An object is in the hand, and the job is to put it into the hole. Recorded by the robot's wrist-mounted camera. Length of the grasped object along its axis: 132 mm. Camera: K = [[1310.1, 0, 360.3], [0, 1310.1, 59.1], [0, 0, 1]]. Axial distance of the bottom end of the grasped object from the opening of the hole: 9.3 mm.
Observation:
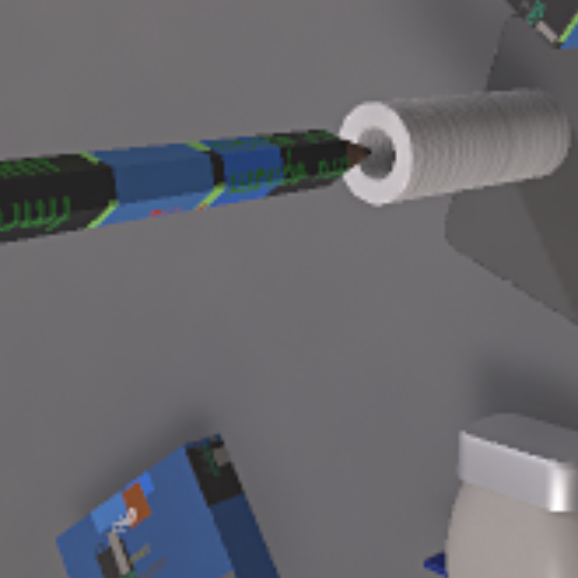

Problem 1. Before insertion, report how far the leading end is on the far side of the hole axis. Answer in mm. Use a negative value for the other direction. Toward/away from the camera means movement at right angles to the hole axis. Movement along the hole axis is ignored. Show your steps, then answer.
Leading end at (369, 151), hole at (372, 153)
Gap along the axis ≈ 9.3 mm
Pushed straight in, it lands at (404, 147)
Its miss has a component of 32.9 px nearer to the camera
Scale that way ≈ 4.16 px/mm
Offset = 32.9 / 4.16 = 7.9 mm
Final answer: -7.9
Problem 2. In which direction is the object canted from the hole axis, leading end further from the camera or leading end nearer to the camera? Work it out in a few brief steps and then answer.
Leading end at (369, 151)
50 mm back along its center line: (197, 175)
If it were straight, that would be at (134, 182)
The difference has a component of 54.3 px nearer to the camera
At about 4.46 px/mm, that's 54.3 / 4.46 = 12.2 mm
Its tail end leans asin(12.2 / 50) = 14° that way, so its leading end points further from the camera
Final answer: Further
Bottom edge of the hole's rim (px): (376, 180)
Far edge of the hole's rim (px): (353, 156)
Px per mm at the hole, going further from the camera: 4.1
